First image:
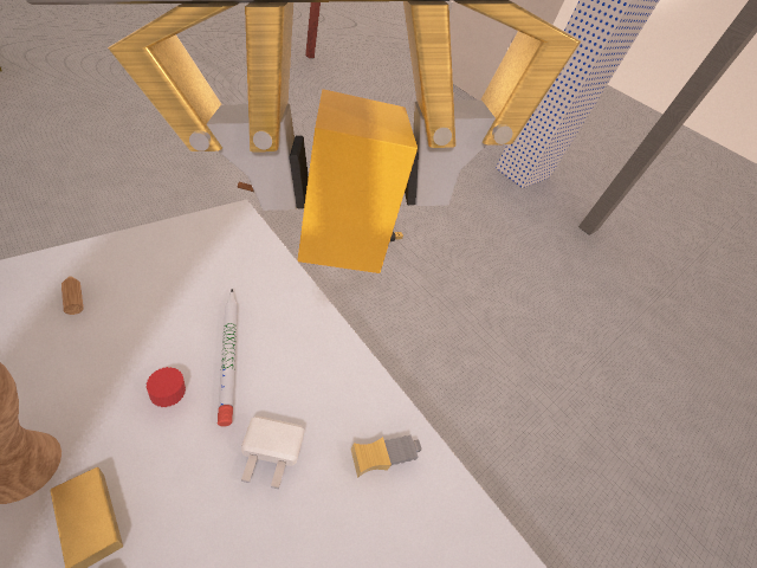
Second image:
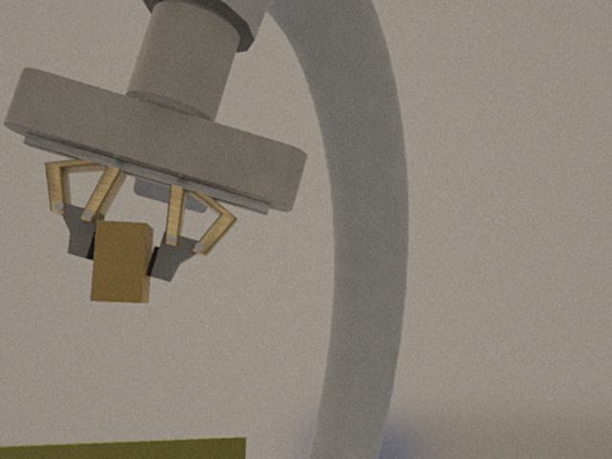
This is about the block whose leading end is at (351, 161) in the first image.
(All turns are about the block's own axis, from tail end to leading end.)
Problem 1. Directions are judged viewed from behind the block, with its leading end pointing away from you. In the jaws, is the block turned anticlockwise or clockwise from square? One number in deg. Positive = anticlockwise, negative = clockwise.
-13.1
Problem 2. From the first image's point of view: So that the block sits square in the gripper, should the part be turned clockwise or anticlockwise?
anticlockwise
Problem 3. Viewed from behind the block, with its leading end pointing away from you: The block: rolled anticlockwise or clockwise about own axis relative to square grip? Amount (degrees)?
13.1° clockwise
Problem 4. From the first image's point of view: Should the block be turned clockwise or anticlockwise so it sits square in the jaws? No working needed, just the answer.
anticlockwise
